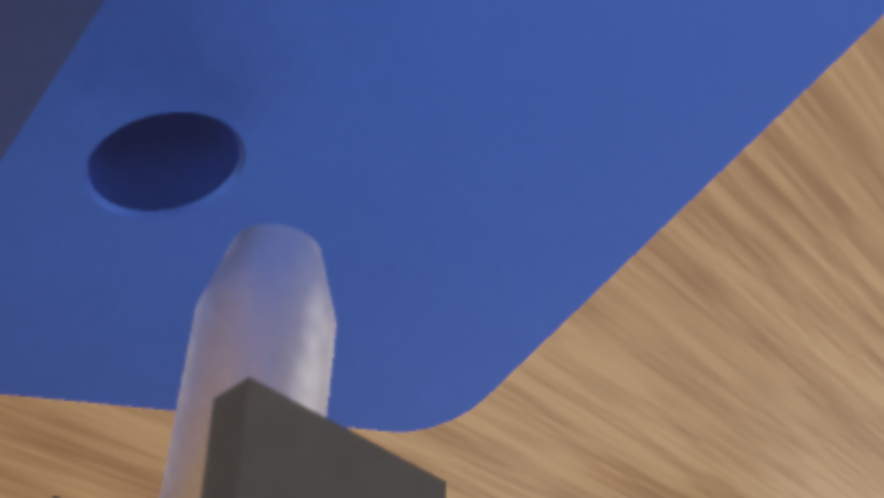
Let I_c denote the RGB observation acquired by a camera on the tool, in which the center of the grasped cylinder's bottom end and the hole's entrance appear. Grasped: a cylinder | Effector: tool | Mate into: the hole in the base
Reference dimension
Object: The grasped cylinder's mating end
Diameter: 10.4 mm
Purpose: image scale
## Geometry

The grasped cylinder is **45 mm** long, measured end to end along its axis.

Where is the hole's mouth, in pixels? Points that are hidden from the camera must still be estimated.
(166, 167)
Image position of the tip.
(276, 251)
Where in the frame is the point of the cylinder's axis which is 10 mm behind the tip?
(259, 364)
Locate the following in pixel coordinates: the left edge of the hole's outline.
(90, 185)
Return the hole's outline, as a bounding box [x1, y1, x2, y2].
[89, 116, 240, 214]
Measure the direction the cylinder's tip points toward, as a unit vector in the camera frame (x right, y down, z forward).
[0.05, -0.73, 0.68]
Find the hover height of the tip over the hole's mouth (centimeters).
0.92
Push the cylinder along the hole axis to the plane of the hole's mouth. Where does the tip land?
(252, 161)
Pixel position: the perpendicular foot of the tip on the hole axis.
(186, 259)
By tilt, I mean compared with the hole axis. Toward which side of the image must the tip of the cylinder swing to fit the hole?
Left
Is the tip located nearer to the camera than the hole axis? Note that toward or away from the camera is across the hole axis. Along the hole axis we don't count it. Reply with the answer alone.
No
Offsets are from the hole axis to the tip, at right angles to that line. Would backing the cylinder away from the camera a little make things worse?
Yes
